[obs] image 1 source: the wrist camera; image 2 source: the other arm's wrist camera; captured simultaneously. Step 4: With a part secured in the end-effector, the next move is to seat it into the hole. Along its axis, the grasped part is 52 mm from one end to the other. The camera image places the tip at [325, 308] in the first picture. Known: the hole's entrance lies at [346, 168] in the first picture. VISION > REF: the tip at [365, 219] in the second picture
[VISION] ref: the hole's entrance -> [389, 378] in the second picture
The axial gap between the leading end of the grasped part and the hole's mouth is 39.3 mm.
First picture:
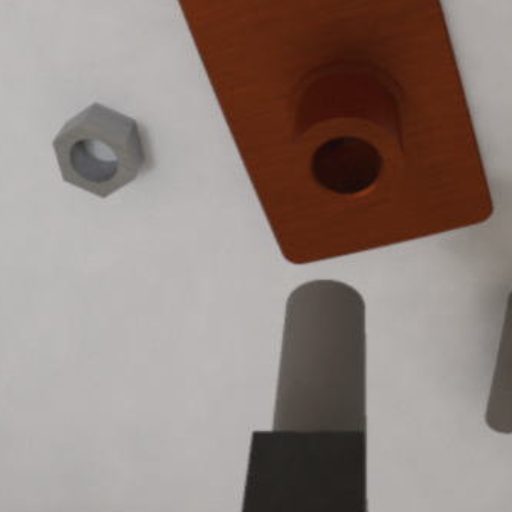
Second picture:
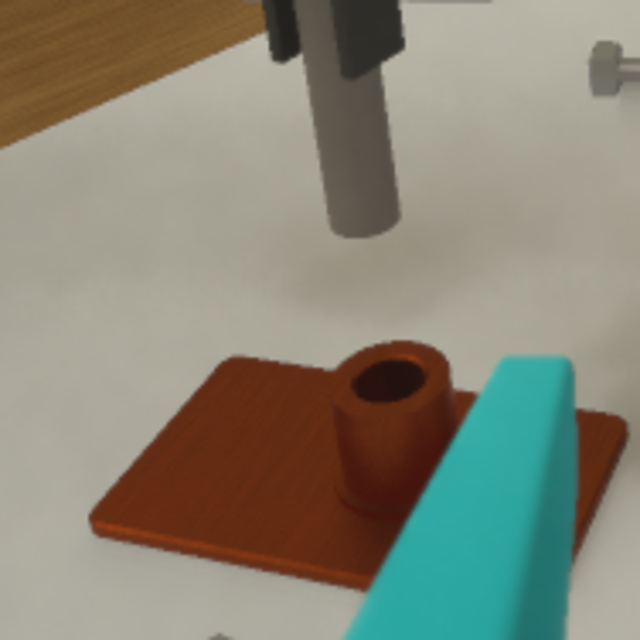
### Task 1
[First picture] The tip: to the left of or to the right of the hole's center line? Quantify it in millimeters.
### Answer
Left, 3.0 mm

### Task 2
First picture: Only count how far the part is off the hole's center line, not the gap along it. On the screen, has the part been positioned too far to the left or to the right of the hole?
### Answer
It has been positioned too far to the left.

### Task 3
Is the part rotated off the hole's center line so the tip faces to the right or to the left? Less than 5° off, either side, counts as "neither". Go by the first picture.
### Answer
neither

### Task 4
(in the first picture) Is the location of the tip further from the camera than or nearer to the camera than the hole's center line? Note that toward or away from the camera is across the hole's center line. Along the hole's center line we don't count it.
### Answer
Further

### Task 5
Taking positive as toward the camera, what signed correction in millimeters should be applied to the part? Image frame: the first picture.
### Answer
+3.2 mm
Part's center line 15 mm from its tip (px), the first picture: [322, 373]
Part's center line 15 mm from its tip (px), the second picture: [354, 148]
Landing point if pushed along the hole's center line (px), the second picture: [390, 391]
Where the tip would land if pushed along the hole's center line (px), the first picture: [331, 180]
